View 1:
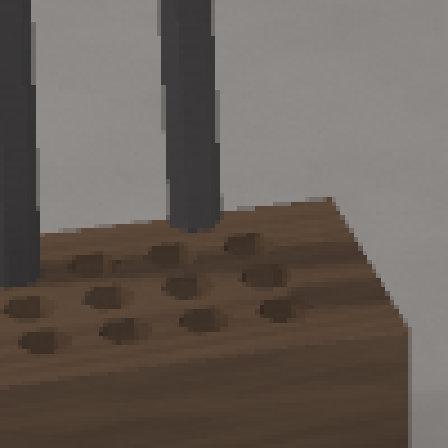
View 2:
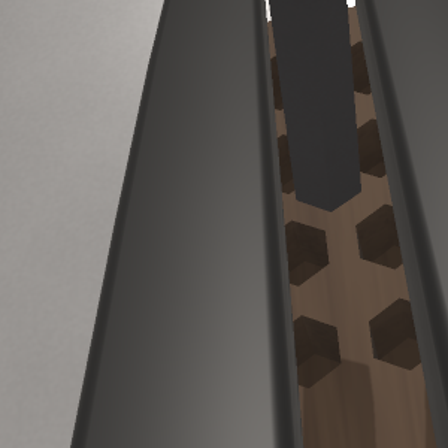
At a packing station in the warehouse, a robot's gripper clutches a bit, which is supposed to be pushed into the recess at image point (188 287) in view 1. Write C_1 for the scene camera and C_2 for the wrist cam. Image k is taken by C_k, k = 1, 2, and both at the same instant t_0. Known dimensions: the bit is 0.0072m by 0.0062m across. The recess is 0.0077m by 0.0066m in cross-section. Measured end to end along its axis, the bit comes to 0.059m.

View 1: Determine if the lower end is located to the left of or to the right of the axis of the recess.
Right

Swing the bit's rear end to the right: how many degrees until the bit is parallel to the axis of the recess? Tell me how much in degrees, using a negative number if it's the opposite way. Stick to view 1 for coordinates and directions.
+1

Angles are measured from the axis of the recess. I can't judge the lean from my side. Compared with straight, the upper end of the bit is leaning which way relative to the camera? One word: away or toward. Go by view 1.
away

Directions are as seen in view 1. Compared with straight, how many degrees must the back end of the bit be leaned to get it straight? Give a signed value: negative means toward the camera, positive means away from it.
-5°

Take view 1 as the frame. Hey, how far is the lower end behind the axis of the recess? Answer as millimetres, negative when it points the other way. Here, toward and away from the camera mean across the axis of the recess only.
-5
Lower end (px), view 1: (195, 224)
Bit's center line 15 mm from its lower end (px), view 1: (190, 119)
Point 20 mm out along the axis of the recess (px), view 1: (185, 154)
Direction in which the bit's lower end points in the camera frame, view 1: [0.00, 0.94, 0.35]
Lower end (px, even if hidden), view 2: (327, 182)
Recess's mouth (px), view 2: (389, 236)
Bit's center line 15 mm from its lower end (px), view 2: (317, 88)
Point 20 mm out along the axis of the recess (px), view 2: (365, 125)
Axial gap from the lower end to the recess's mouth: 12 mm
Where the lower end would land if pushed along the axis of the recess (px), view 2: (344, 244)
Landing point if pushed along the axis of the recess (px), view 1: (197, 303)
